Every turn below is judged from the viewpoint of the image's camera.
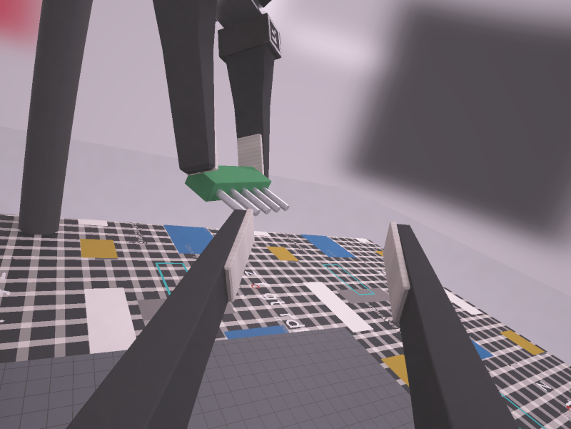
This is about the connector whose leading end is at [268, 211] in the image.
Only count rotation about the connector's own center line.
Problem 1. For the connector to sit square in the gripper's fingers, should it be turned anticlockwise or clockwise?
Clockwise
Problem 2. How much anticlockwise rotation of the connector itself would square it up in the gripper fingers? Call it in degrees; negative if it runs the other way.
-15
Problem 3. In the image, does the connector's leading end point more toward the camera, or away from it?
Toward
